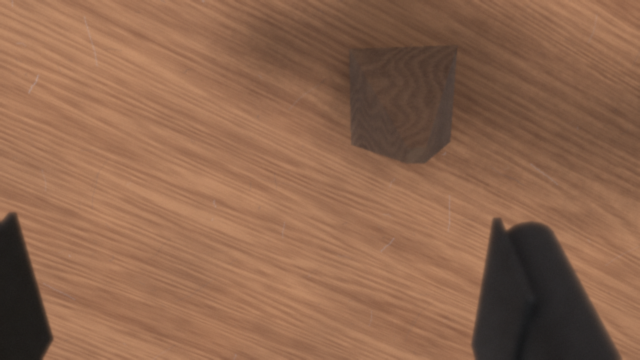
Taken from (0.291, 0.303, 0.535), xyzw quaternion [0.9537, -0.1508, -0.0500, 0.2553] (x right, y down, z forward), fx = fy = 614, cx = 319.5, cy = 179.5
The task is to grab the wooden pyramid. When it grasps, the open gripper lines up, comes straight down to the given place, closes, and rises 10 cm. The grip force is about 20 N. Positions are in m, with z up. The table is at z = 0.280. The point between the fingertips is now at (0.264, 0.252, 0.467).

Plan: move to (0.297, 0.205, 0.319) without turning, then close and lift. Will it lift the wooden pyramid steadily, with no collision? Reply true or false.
true

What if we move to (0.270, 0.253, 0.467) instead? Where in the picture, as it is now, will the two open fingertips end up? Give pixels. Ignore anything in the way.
(71, 263) and (524, 269)

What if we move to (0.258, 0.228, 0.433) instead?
(140, 267) and (441, 271)
